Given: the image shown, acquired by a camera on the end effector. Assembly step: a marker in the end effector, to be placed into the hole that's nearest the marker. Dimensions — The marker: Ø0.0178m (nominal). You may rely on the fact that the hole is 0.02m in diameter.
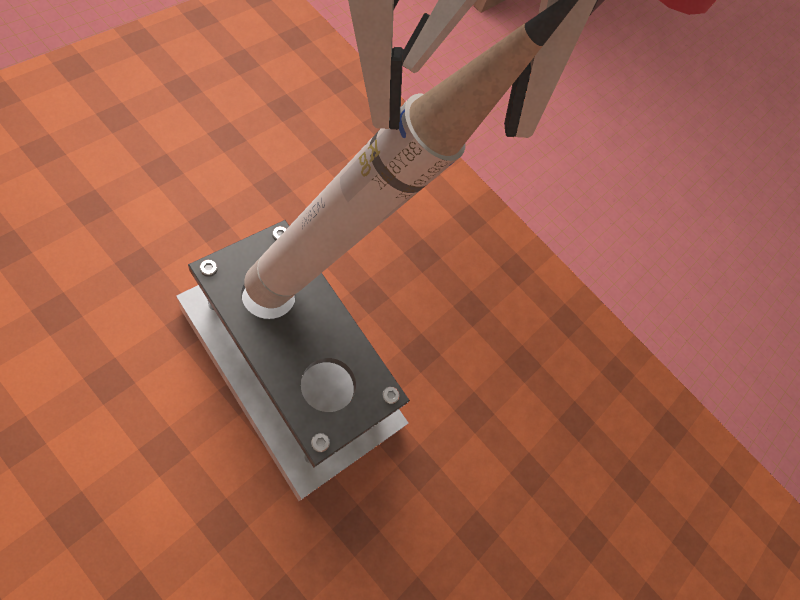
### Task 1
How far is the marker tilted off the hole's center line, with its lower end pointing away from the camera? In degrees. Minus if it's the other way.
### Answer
0
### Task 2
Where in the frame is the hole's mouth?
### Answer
(268,293)
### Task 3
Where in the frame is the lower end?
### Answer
(267,286)
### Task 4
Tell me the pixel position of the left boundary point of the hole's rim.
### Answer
(241,292)
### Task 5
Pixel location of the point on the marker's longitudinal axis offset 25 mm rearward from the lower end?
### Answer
(296,259)
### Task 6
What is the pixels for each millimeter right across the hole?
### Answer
2.7
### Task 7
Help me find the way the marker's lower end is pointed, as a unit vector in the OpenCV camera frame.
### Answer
[-0.57, 0.35, 0.75]
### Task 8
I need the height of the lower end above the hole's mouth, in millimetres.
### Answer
5.9 mm
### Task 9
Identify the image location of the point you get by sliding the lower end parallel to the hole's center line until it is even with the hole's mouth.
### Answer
(266,292)
